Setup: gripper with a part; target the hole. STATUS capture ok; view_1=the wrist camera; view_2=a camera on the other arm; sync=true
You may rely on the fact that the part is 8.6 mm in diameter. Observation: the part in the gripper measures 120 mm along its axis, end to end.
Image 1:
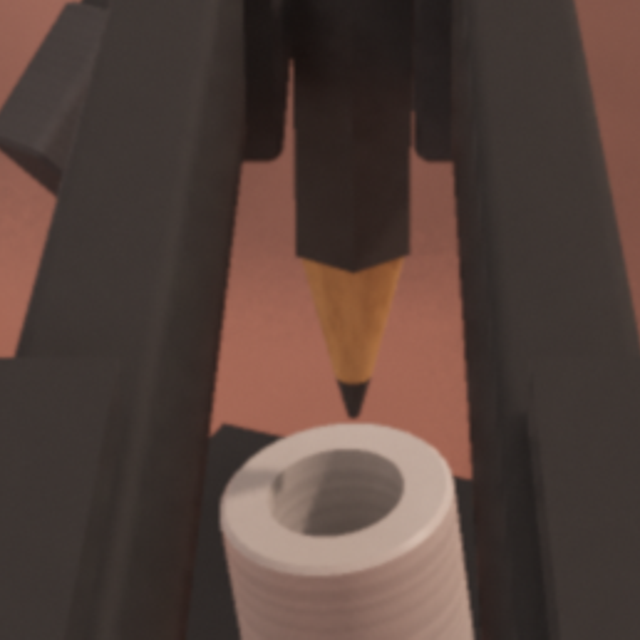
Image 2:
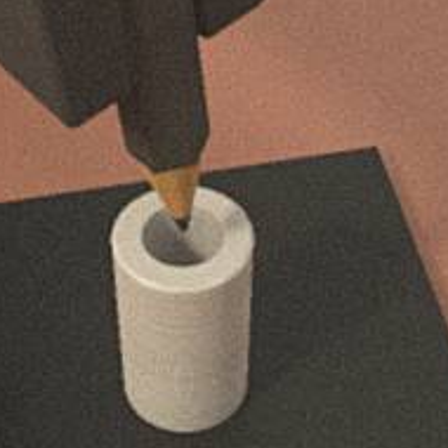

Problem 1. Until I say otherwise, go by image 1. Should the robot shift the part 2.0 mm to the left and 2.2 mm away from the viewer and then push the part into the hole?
Not yet. That move goes the wrong way. Tilt the part's top 7° to the left, pivoting on its leading end. Move the part 2.0 mm to the left and 2.2 mm toward the viewer. Then slide it straight in.
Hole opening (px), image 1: (335, 491)
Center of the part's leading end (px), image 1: (353, 415)
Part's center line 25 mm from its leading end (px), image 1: (351, 87)
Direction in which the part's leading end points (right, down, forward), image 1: [0.00, 0.92, 0.38]
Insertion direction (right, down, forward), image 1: [0.12, 0.92, 0.37]
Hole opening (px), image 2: (182, 235)
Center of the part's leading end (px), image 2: (183, 229)
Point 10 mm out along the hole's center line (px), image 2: (181, 171)
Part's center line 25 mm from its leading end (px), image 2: (154, 59)
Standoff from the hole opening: 4.3 mm
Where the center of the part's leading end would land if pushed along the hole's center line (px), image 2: (184, 255)
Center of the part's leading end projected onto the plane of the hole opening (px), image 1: (361, 467)
